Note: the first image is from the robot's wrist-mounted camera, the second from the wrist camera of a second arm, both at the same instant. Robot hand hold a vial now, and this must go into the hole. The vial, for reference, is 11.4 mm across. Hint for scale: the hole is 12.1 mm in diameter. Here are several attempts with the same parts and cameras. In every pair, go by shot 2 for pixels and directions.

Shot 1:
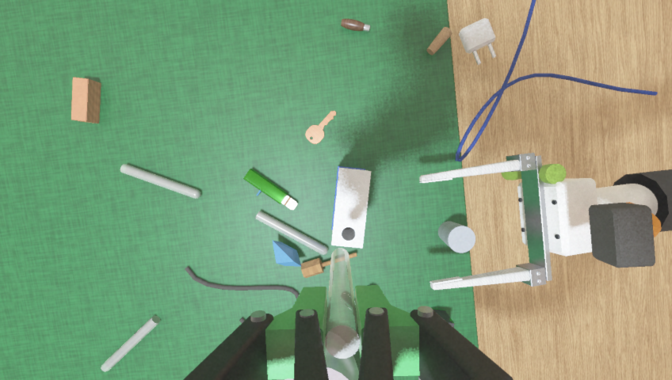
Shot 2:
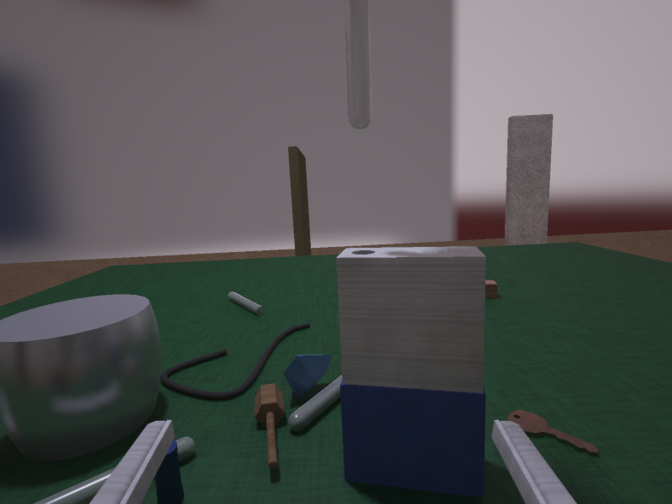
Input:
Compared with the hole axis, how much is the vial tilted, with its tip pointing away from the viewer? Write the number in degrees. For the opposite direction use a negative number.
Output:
0
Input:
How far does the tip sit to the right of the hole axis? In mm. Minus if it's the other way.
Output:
0.6
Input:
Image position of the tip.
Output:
[360, 129]
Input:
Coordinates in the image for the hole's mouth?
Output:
[363, 252]
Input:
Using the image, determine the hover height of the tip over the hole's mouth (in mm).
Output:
60.3 mm

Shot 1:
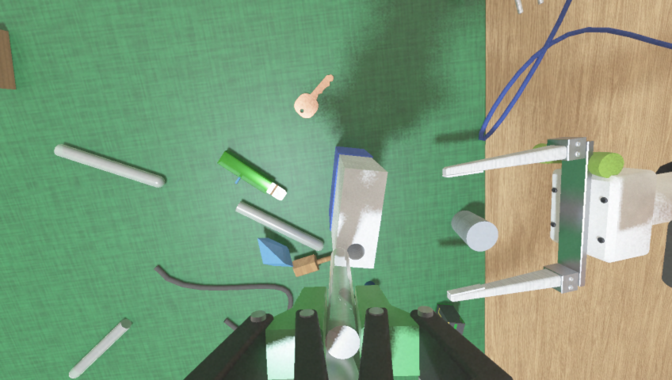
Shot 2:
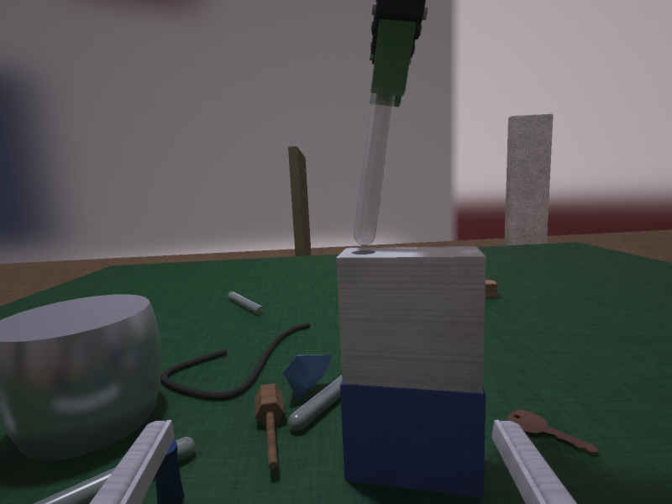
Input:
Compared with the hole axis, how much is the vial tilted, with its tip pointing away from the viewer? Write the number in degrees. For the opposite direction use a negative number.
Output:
-2
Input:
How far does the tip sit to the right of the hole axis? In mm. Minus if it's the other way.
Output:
-0.1
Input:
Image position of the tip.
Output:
[363, 245]
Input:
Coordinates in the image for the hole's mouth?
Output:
[363, 252]
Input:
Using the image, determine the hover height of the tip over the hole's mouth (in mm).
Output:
1.9 mm

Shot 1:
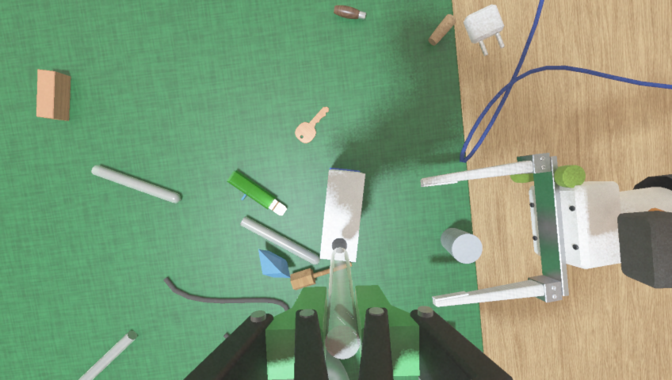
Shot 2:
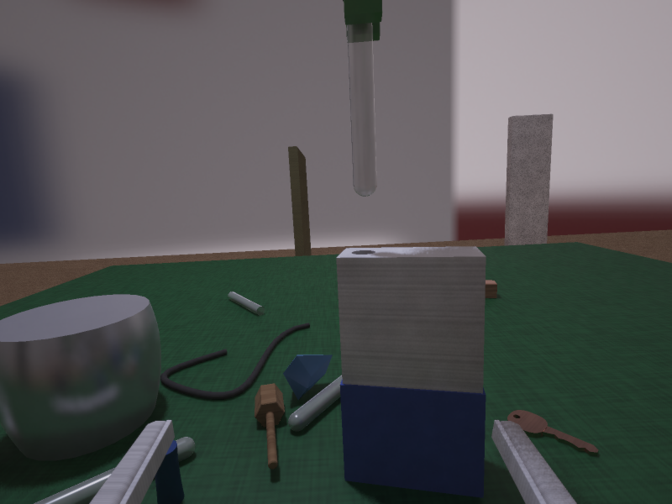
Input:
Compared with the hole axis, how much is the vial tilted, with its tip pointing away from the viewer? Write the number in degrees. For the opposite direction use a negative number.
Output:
0
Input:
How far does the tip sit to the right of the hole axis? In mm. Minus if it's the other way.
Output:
1.9
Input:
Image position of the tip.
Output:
[365, 196]
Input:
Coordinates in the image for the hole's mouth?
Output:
[363, 252]
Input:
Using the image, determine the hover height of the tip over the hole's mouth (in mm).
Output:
27.7 mm

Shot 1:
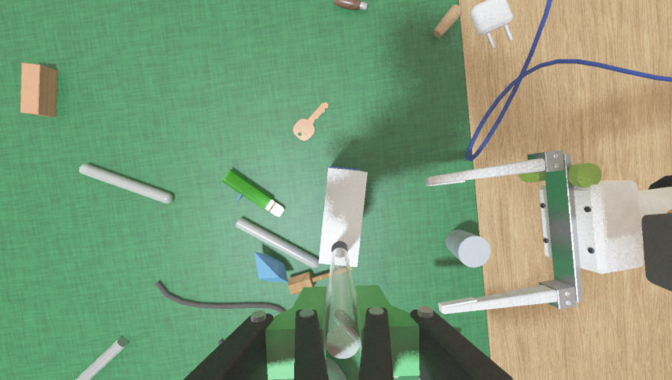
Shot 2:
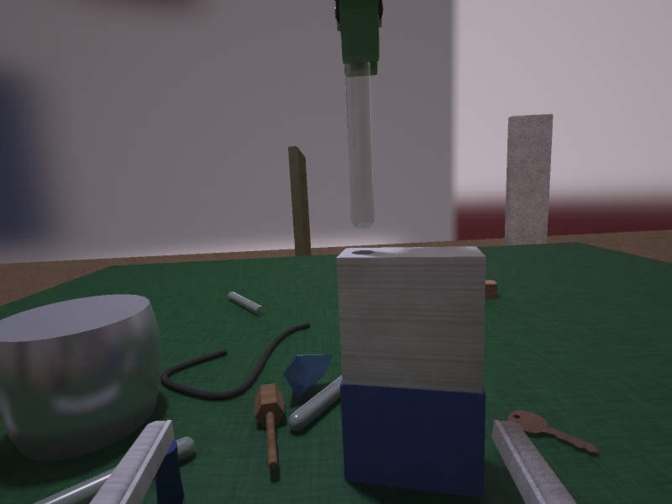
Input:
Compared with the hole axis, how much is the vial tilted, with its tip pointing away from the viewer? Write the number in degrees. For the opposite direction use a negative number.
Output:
0
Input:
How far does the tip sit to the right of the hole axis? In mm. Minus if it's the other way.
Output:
0.1
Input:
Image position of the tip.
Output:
[362, 228]
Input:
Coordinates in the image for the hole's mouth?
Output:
[363, 252]
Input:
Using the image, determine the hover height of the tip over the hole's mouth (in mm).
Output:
11.9 mm
